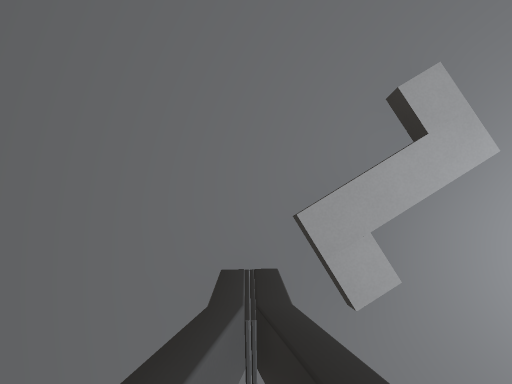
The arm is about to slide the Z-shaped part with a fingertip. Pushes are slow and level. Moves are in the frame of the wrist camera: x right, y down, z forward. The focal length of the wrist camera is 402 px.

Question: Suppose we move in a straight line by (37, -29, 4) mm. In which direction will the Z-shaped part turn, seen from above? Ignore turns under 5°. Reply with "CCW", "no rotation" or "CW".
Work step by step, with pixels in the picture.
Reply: The push goes from (249, 296) to (356, 209).
In the picture, it goes mostly right.
The center of mass is at (393, 184).
The push's line passes through the center of mass.
Pushing right, through the center of mass, slides it with almost no turn.
Answer: no rotation
